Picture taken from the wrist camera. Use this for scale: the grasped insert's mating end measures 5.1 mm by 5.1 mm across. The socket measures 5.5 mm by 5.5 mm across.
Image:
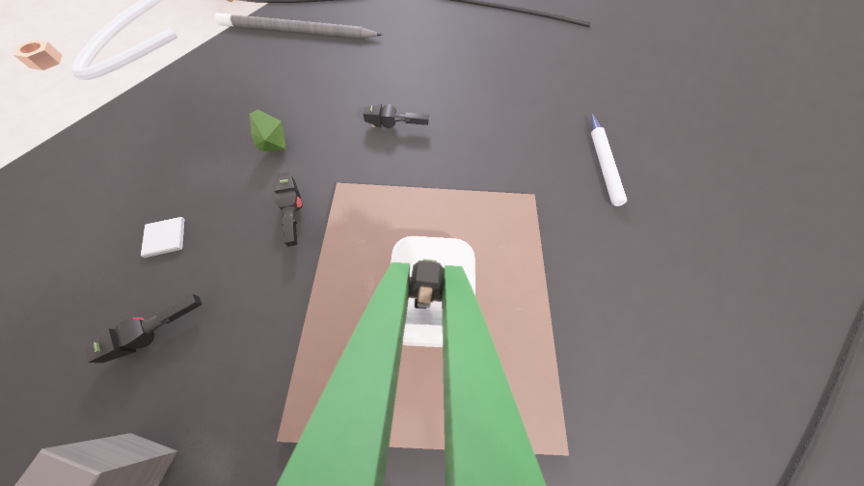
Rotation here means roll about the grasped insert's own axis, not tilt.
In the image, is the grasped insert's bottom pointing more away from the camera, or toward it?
Away
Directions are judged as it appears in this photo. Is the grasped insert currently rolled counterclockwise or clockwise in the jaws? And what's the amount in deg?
4 degrees clockwise
